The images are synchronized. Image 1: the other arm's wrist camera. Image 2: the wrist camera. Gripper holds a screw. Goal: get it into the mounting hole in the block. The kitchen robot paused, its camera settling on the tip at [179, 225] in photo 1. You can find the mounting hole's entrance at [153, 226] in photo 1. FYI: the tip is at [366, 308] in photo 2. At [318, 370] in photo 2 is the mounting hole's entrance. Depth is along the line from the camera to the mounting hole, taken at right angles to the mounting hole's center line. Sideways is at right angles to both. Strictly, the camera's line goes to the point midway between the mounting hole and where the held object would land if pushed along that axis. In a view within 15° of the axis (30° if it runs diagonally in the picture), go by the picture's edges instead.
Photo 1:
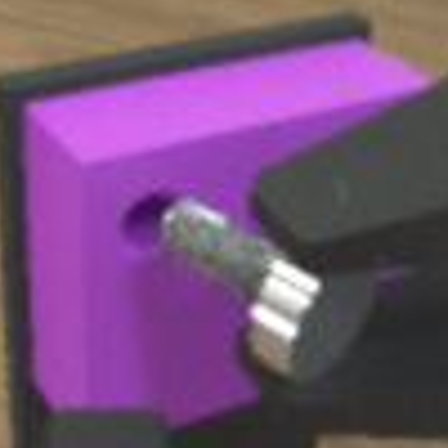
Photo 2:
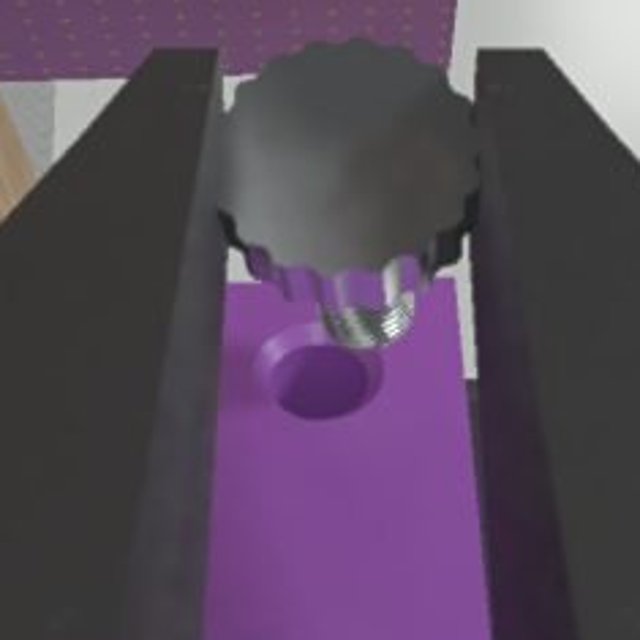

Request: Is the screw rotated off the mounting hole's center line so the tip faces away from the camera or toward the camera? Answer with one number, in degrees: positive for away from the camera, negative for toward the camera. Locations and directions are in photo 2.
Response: +19

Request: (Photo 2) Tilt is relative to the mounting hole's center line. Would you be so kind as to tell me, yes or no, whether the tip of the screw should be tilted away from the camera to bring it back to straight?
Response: No

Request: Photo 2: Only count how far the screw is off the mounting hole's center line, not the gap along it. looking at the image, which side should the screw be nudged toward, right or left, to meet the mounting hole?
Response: left

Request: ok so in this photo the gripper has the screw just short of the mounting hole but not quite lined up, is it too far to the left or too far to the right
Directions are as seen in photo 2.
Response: too far to the right

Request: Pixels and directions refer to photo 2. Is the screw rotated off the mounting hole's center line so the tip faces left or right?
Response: right

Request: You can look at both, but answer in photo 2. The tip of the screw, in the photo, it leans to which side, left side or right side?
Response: right

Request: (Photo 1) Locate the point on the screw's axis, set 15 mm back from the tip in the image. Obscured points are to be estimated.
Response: [266, 274]

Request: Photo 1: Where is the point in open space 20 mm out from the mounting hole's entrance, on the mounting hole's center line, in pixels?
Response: [227, 299]

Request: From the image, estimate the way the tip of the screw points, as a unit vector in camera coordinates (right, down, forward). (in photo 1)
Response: [-0.67, -0.39, 0.64]

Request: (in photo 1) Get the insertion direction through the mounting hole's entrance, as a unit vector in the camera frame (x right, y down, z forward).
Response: [-0.39, -0.43, 0.82]

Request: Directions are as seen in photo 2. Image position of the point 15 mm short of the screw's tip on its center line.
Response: [355, 224]

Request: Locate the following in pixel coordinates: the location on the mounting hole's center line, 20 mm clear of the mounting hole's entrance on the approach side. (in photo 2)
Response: [311, 197]

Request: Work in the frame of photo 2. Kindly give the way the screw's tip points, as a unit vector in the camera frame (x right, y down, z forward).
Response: [0.07, 0.48, 0.88]

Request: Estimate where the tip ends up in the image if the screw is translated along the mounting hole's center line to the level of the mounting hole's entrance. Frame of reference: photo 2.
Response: [367, 368]

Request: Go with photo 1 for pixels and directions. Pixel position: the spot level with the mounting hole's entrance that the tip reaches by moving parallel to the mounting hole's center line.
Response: [153, 200]
